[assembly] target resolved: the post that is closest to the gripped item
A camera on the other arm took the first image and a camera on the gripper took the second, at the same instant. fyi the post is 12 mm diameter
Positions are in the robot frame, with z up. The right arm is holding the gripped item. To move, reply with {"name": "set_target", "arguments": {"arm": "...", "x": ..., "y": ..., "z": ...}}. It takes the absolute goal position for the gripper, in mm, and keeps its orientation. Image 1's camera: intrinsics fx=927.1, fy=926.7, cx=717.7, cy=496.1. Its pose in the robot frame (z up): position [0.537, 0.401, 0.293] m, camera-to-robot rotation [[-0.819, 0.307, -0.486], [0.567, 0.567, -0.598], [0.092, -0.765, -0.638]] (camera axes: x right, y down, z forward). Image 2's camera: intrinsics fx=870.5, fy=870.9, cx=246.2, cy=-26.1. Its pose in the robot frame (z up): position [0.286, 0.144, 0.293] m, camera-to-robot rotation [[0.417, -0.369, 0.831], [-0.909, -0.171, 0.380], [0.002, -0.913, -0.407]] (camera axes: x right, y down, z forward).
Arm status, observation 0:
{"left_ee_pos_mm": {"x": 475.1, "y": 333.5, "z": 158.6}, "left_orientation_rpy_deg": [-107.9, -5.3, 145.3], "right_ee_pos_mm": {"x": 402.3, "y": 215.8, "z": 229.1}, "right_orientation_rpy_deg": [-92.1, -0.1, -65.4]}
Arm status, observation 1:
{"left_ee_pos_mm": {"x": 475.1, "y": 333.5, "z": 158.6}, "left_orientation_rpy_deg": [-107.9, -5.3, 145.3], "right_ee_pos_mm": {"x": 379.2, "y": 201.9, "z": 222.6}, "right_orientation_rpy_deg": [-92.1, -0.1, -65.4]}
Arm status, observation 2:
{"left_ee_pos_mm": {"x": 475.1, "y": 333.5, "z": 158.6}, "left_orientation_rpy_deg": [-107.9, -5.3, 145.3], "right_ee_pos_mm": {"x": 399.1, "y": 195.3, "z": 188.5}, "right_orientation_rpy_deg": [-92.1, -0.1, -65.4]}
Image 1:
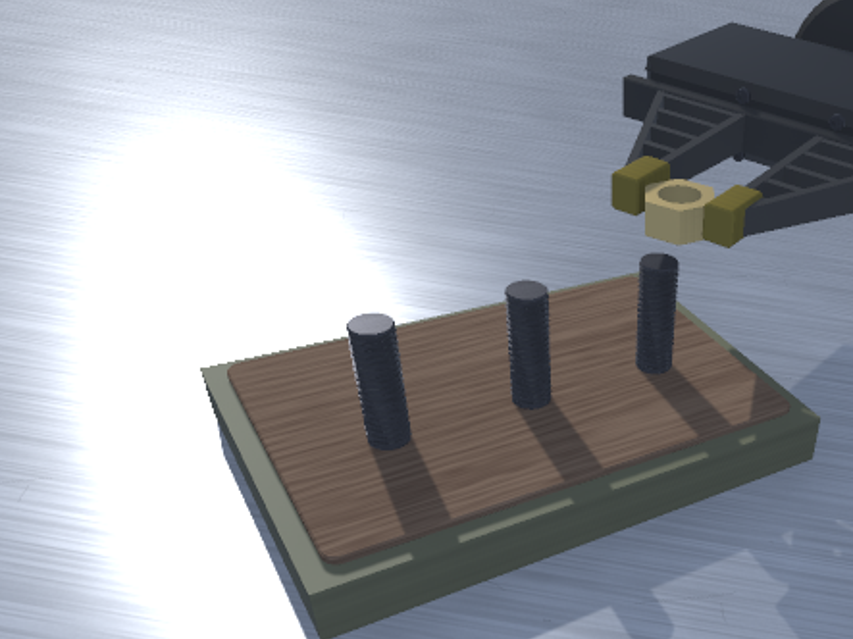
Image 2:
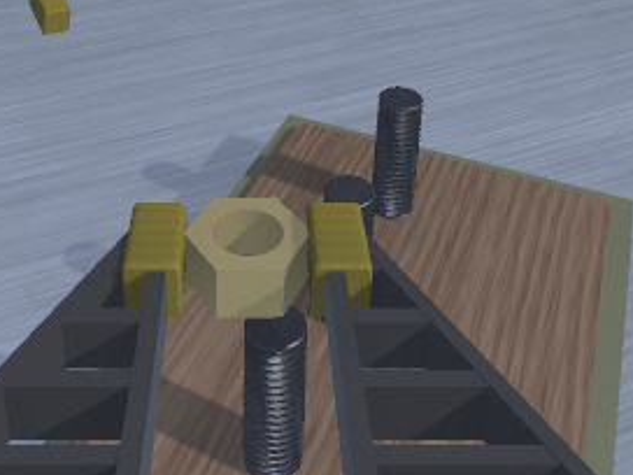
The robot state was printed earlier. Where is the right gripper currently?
{"x": 399.1, "y": 195.3, "z": 188.5}
